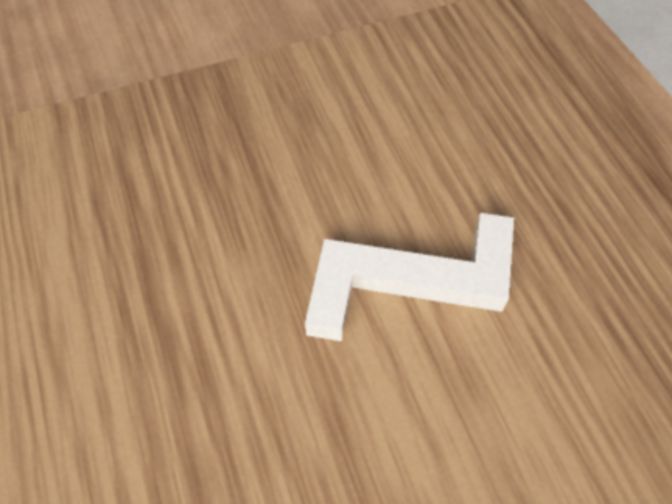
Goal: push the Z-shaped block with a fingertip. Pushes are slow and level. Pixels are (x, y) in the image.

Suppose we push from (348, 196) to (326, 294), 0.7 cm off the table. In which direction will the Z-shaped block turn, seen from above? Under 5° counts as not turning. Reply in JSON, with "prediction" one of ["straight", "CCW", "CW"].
{"prediction": "CCW"}

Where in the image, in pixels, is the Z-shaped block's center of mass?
(412, 275)
